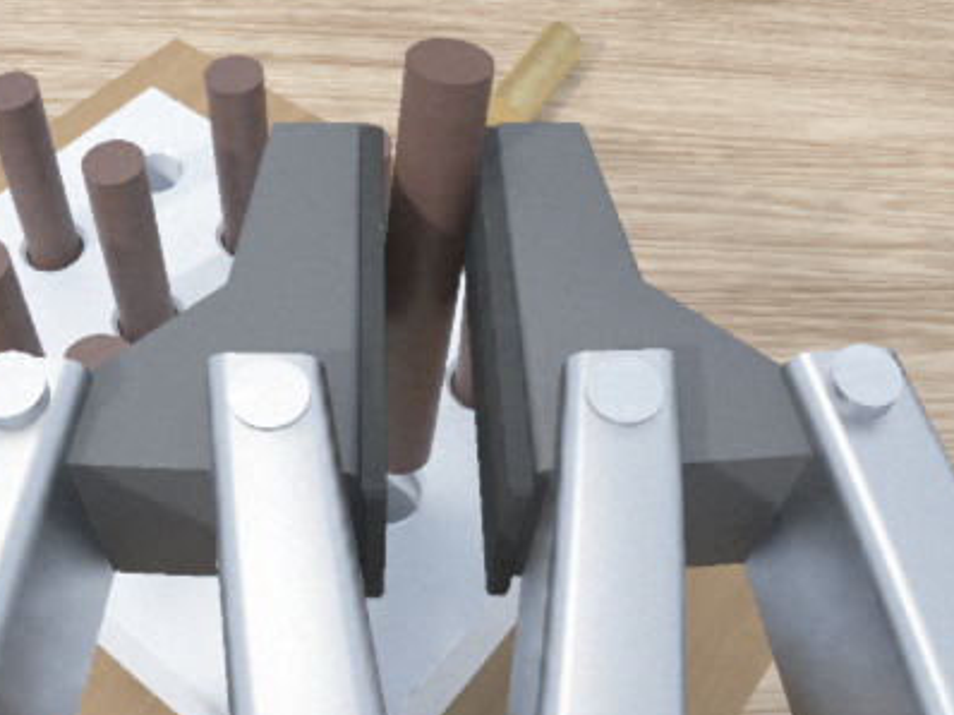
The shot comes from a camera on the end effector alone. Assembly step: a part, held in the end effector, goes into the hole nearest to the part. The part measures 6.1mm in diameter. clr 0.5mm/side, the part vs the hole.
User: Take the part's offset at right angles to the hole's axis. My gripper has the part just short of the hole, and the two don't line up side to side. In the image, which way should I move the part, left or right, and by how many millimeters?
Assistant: Left, 1 mm
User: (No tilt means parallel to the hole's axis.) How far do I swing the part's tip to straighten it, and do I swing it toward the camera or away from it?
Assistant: 9°, away from the camera
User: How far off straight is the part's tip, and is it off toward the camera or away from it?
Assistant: 9°, toward the camera
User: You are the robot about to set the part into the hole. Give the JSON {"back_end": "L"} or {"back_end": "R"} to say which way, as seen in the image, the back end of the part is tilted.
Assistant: {"back_end": "R"}
